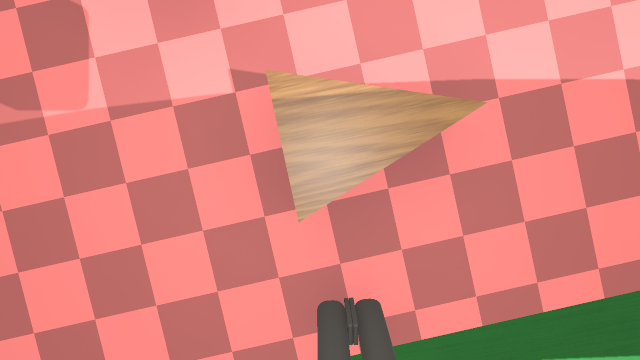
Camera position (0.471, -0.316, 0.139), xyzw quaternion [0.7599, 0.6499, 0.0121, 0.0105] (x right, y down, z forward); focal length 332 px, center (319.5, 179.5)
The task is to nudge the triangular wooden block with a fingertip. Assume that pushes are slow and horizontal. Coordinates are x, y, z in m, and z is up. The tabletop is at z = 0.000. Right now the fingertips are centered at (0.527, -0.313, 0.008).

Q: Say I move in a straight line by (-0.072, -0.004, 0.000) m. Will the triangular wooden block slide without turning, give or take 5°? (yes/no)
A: no

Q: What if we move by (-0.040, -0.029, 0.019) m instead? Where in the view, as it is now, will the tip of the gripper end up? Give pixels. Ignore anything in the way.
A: (252, 228)
